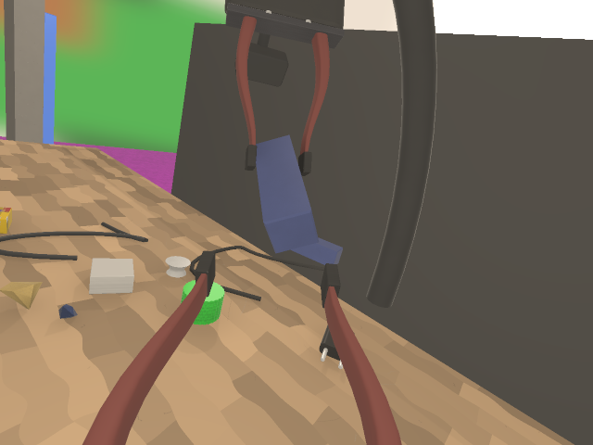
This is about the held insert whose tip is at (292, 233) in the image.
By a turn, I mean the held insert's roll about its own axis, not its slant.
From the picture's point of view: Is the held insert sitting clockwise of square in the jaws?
No
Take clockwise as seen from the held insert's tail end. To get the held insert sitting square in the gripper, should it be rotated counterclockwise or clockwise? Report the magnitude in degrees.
25° counterclockwise
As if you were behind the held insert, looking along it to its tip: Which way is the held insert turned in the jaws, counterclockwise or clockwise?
Clockwise
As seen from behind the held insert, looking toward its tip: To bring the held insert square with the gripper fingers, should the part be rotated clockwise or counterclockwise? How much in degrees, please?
25° counterclockwise
